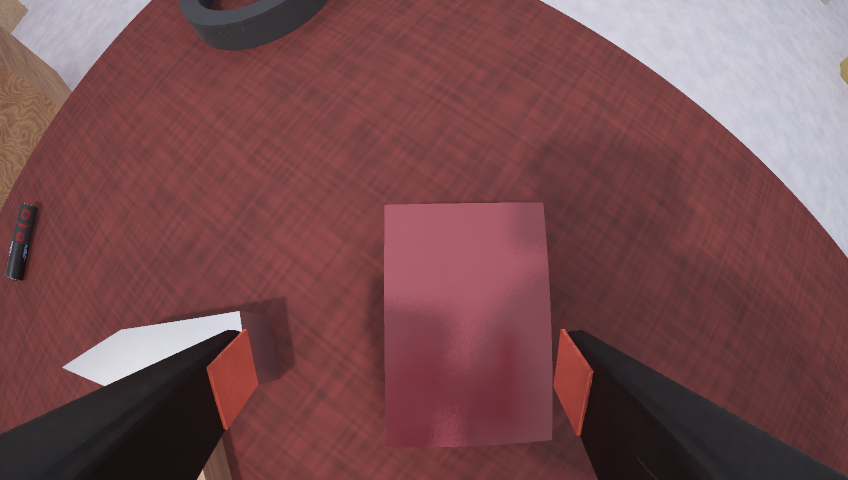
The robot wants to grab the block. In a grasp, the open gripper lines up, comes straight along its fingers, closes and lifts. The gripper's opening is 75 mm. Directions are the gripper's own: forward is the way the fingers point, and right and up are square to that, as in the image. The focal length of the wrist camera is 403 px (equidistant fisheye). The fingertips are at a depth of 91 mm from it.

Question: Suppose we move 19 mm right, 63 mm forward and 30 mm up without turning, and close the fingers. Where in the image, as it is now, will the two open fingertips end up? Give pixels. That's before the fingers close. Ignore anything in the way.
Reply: (360, 203) and (560, 201)

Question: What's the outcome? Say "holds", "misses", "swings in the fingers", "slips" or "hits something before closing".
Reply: holds
